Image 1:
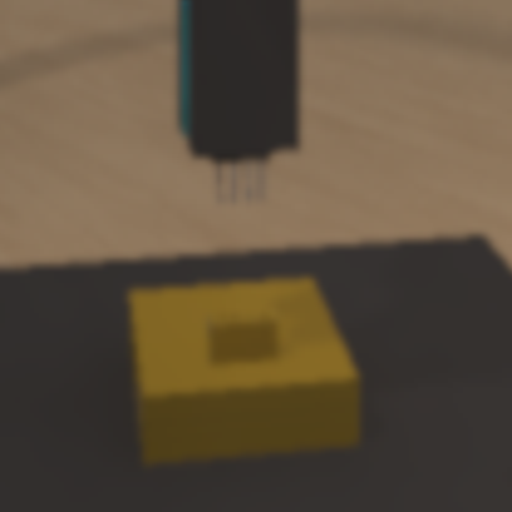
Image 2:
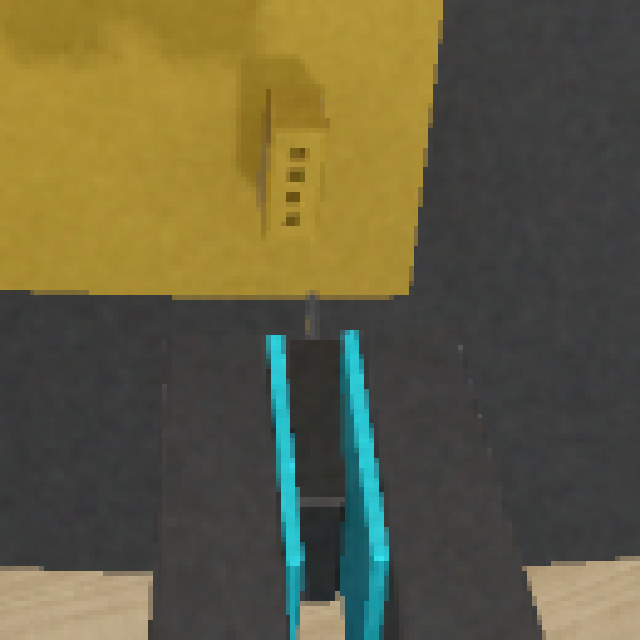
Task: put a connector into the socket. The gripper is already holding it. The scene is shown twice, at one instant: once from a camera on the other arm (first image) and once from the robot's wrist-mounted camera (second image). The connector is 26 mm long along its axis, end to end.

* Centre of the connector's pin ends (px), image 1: [240, 202]
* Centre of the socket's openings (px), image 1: [242, 315]
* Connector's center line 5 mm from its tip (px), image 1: [240, 174]
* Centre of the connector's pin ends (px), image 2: [310, 330]
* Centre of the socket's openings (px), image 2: [294, 188]
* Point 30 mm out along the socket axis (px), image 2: [315, 406]
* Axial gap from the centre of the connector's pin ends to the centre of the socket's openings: 20.4 mm
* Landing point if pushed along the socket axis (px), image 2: [296, 189]
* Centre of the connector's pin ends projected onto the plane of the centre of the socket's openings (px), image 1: [242, 315]

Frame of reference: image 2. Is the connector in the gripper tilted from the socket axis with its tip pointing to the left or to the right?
Right

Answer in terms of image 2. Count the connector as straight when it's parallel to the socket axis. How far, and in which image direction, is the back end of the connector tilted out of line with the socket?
2° to the left

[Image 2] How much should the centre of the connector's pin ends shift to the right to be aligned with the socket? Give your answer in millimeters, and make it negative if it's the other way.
-0.2

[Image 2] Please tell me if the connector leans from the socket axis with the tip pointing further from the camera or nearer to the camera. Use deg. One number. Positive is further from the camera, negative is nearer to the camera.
0

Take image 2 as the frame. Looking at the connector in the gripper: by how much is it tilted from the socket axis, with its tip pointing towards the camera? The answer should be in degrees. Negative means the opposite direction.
0

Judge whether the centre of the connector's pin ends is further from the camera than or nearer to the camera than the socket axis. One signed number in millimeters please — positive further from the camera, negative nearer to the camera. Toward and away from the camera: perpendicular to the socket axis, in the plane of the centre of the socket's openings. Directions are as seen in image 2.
0.1

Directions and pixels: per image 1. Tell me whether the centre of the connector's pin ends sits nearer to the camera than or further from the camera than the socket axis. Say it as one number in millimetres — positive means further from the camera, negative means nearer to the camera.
-0.2
